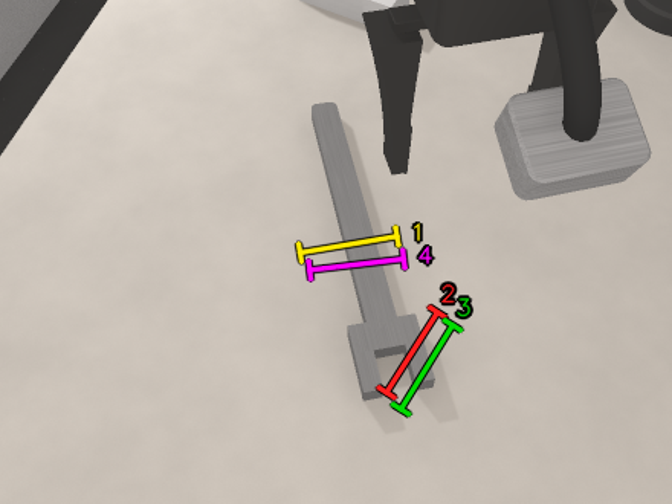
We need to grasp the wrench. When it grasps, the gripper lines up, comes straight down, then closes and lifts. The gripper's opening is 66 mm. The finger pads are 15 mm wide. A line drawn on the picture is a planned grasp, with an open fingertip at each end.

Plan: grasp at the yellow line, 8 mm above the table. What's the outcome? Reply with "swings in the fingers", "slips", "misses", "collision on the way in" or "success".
success
